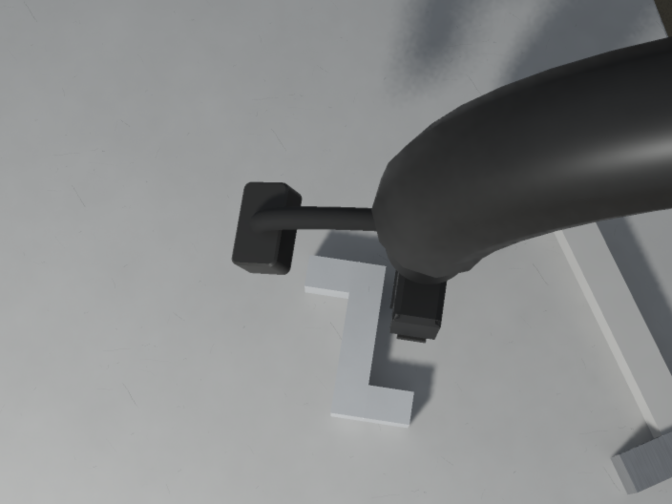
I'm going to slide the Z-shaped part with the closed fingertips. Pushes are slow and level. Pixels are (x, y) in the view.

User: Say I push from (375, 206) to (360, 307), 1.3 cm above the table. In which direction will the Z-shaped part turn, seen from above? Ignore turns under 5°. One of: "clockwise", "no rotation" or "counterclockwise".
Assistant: no rotation

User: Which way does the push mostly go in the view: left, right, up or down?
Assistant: down
